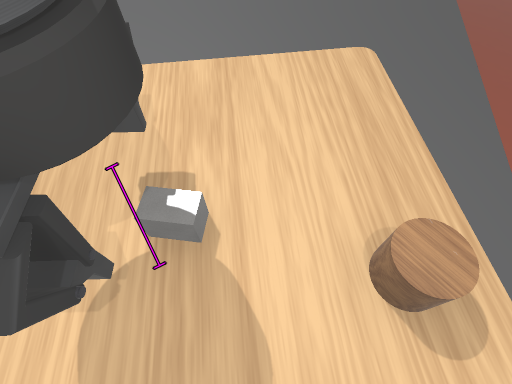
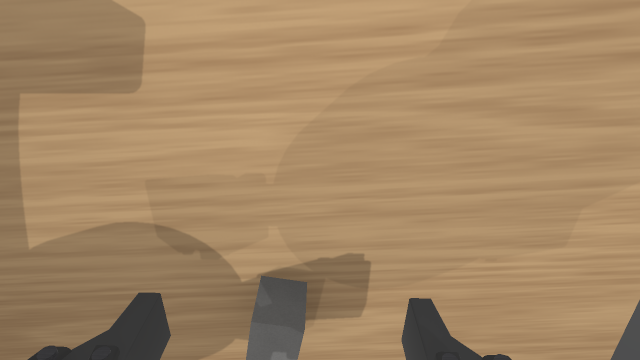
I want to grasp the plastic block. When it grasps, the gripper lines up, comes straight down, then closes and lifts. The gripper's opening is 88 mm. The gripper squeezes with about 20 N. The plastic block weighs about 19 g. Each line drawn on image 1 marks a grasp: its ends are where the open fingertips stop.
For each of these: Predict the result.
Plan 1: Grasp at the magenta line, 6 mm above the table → It slips out as the fingers close.
